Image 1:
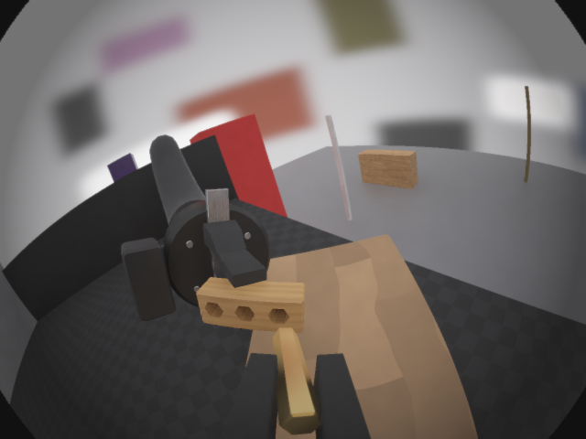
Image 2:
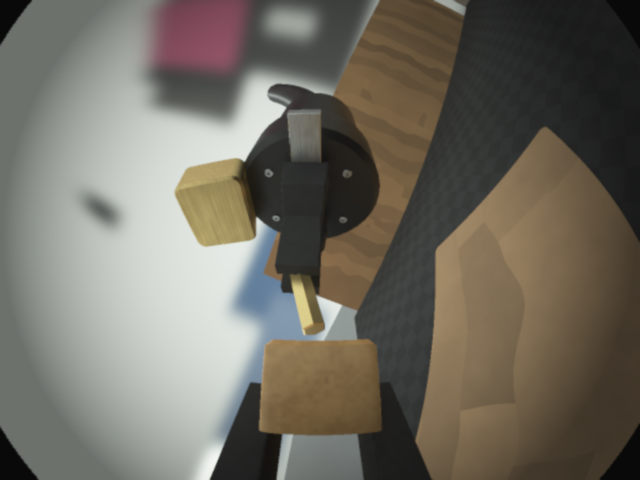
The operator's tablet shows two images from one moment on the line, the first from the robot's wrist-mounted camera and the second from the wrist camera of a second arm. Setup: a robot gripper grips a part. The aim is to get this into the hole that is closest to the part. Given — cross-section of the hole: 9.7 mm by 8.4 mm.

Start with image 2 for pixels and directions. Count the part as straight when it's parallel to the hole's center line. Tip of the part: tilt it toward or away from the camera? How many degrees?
Away, 11°

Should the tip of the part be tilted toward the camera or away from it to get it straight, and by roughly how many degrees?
Away from the camera, 11°

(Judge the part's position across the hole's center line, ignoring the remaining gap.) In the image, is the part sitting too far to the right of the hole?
No

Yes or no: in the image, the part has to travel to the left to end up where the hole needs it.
No

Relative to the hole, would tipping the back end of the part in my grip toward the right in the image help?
Yes

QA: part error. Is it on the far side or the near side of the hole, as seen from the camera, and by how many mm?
Far side, 4.2 mm

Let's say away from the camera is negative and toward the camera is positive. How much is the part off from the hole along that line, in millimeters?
-4.2 mm
